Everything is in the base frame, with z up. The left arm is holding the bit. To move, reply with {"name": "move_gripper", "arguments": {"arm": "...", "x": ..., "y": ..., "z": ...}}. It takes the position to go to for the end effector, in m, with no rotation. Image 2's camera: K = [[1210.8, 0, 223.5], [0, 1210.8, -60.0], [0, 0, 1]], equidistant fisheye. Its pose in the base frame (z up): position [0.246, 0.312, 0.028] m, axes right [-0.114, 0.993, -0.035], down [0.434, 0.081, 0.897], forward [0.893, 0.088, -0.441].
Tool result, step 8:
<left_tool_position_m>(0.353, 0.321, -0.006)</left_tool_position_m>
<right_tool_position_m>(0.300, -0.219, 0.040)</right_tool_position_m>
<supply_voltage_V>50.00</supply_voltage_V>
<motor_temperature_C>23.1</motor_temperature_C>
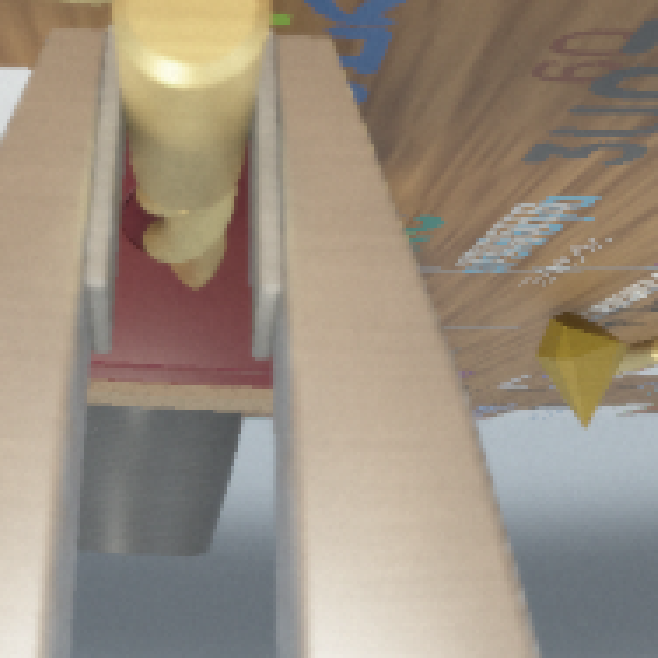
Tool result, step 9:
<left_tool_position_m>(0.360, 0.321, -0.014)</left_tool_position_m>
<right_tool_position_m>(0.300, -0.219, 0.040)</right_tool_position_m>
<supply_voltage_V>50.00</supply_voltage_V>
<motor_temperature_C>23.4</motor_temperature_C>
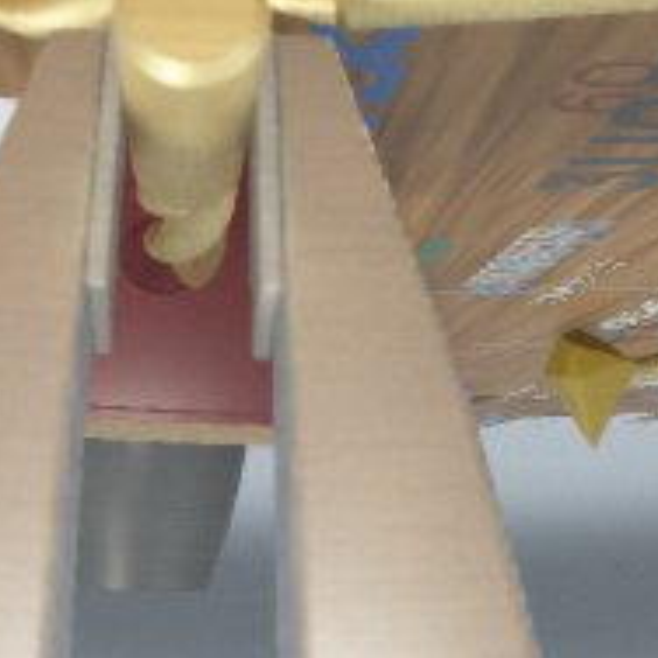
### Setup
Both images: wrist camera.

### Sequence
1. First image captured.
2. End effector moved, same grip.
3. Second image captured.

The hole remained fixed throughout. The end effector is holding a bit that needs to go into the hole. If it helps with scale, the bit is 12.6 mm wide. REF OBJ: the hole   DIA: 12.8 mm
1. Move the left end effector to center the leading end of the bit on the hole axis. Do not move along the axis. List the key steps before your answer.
Now at (0.360, 0.321, -0.014)
Move by (0.000, -0.003, 0.000)
x: 0.360 + 0.000 = 0.360
y: 0.321 - 0.003 = 0.318
z: -0.014 + 0.000 = -0.014
Answer: {"name": "move_gripper", "arguments": {"arm": "left", "x": 0.360, "y": 0.318, "z": -0.014}}
